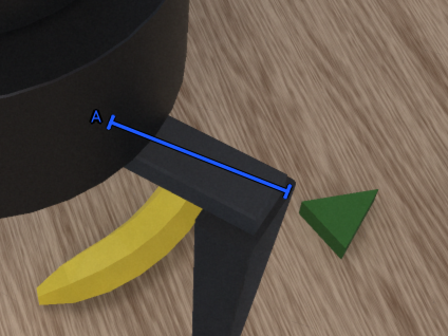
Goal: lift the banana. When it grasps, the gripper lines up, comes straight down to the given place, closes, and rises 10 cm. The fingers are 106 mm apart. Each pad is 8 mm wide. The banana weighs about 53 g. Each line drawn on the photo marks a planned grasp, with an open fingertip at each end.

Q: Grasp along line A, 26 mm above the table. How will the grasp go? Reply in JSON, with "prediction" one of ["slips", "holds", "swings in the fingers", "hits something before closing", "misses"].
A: {"prediction": "misses"}
